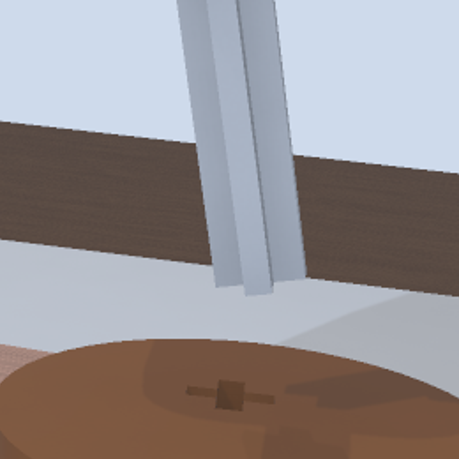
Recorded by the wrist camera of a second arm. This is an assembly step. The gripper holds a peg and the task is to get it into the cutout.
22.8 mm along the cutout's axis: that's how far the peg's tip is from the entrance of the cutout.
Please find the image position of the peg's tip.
(261, 278)
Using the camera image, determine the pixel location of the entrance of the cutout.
(230, 395)
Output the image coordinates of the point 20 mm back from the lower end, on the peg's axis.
(246, 166)
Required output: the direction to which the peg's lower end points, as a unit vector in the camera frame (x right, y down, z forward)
[0.15, 0.92, 0.35]
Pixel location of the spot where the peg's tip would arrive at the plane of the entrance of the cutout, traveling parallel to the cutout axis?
(247, 404)
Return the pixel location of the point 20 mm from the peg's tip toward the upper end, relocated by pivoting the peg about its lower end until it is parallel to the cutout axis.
(273, 163)
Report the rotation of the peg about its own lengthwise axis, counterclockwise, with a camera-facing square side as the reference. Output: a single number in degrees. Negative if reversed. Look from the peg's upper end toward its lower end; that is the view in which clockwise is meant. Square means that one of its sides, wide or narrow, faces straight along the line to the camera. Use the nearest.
-6
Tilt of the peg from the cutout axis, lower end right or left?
right
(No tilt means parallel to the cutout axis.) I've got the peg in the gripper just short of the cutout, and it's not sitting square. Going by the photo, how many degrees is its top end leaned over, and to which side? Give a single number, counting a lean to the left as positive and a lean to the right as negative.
13°
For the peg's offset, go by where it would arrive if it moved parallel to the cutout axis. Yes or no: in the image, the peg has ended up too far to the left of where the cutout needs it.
No
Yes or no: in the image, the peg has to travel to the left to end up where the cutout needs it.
Yes
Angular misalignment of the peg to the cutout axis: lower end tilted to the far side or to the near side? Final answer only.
far side
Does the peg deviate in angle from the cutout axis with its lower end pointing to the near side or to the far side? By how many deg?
6° to the far side
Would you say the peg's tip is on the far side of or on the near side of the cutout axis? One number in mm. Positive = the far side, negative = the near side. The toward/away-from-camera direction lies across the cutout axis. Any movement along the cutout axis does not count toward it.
-4
